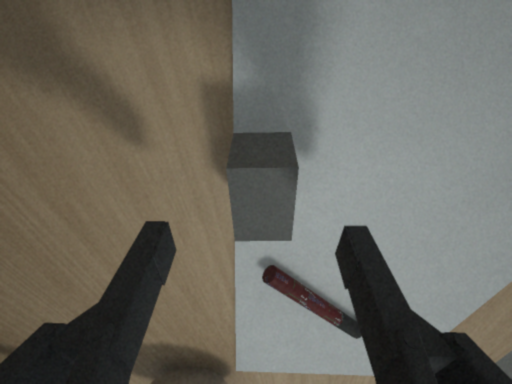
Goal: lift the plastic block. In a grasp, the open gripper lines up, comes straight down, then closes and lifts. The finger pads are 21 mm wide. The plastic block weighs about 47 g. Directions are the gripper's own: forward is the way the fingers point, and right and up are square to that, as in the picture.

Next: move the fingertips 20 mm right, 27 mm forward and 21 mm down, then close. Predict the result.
It slips out as the fingers close.

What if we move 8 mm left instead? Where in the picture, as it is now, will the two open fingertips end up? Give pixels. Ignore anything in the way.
(156, 236) and (322, 239)

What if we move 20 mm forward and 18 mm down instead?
(188, 232) and (323, 235)
